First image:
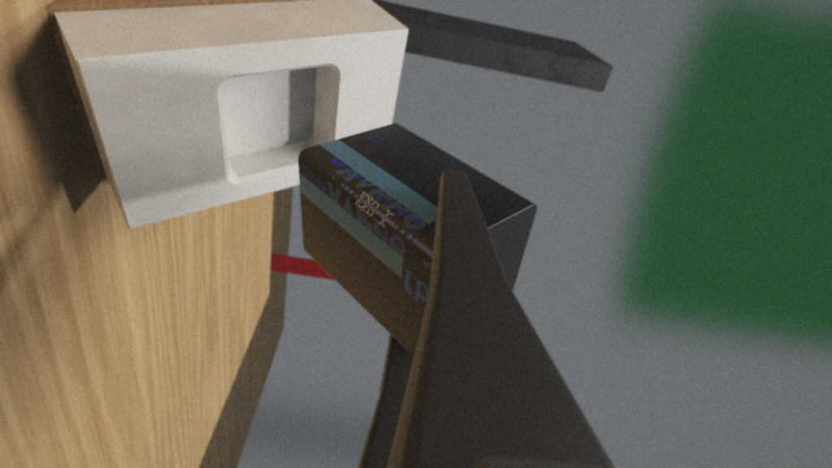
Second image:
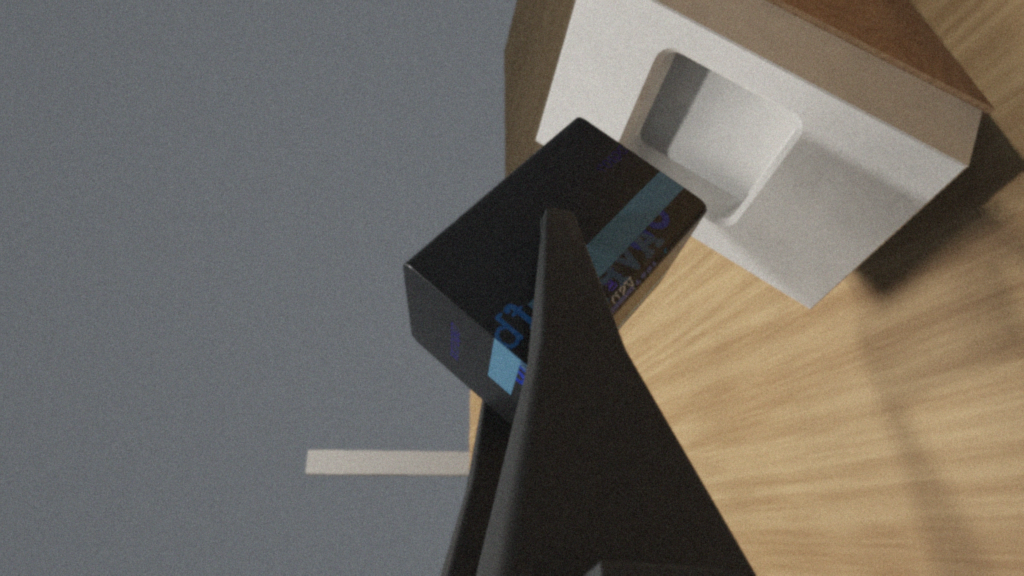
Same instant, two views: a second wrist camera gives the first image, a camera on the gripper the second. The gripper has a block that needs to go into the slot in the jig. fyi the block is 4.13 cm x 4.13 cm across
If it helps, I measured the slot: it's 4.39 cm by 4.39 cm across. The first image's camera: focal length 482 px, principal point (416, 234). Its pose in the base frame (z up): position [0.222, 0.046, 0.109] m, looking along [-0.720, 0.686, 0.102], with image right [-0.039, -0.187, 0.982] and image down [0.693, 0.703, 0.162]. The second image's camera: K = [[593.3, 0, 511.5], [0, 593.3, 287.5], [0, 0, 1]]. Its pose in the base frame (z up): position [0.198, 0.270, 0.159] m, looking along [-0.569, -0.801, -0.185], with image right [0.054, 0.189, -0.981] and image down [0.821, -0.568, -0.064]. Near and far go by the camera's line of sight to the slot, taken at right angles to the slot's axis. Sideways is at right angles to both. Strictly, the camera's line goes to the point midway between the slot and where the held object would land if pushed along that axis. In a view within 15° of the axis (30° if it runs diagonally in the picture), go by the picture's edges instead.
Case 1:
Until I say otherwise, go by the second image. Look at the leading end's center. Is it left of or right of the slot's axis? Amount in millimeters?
Left, 6 mm
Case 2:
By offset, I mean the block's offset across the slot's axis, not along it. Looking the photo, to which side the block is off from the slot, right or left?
Left
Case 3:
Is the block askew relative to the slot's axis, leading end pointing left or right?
Right
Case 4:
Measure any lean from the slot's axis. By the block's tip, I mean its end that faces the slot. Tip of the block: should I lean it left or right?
Left.
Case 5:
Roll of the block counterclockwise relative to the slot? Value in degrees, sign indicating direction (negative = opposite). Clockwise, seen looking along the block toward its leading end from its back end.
0
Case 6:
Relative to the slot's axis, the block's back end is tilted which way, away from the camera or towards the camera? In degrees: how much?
Away, 10 degrees
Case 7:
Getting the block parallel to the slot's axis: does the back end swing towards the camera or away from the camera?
Towards
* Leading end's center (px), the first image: (351, 187)
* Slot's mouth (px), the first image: (283, 125)
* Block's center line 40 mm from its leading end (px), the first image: (428, 246)
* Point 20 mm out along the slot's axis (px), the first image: (306, 154)
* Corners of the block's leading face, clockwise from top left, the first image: (297, 150), (400, 121), (392, 216), (303, 254)
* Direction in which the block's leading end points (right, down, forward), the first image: [-0.66, -0.50, 0.55]
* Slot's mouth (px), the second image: (698, 143)
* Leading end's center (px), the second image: (619, 206)
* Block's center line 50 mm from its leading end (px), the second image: (500, 326)
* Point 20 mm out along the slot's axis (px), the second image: (672, 175)
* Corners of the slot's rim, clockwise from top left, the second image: (665, 49), (801, 123), (726, 225), (616, 159)
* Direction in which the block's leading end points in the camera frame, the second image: [0.65, -0.64, 0.41]
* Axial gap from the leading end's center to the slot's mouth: 43 mm
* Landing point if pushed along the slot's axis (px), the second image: (681, 134)
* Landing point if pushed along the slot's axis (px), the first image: (297, 123)
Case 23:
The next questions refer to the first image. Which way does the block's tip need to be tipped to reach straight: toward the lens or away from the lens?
Toward the lens, by 4°.
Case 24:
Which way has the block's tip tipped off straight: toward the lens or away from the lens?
Away from the lens, by 4°.
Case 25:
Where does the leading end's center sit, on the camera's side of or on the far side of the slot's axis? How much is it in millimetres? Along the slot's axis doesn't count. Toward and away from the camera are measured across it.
Far side, 3 mm
